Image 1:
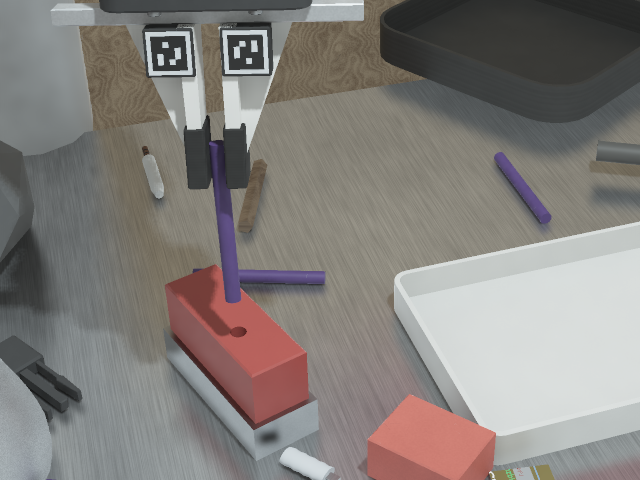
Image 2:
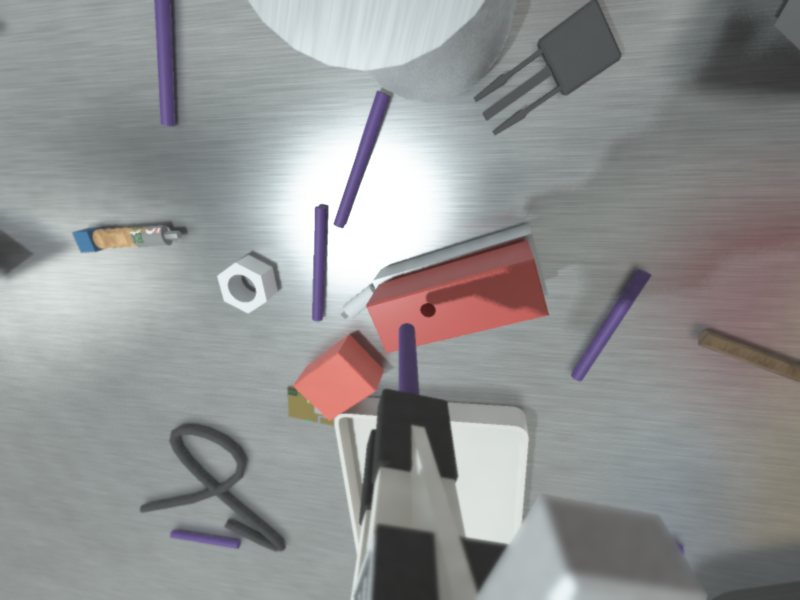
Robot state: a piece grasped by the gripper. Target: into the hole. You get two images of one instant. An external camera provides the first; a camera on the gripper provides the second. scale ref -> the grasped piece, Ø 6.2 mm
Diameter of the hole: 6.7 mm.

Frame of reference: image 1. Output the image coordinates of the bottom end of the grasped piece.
[233, 299]
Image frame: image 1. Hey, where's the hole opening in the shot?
[238, 331]
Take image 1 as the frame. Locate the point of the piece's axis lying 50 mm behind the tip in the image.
[220, 178]
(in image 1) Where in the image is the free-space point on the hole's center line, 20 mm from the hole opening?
[234, 292]
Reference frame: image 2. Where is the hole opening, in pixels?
[428, 310]
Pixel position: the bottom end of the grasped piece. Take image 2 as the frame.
[406, 330]
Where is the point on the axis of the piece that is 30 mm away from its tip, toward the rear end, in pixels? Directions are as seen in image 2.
[408, 379]
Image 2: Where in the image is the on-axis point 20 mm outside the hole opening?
[421, 333]
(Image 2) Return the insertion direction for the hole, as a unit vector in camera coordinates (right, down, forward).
[0.18, -0.41, 0.89]
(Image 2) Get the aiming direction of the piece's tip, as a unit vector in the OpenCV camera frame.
[0.00, -0.43, 0.90]
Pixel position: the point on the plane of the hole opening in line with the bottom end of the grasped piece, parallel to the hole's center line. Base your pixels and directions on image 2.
[415, 306]
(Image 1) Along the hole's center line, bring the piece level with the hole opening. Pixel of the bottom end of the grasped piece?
[237, 341]
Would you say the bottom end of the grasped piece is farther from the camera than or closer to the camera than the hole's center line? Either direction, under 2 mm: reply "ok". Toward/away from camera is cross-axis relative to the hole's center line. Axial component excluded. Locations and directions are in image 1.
closer
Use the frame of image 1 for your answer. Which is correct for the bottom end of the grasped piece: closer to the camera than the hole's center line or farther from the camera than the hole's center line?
closer
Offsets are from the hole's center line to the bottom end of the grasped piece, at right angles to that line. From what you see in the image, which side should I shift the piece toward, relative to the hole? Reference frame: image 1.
The right
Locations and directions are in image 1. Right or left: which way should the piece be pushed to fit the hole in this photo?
It should be pushed to the right.
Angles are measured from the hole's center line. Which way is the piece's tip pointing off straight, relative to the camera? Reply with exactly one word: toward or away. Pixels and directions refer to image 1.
toward
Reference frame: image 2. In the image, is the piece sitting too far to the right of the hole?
No
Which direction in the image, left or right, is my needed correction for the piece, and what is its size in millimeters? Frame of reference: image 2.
Right, 6 mm
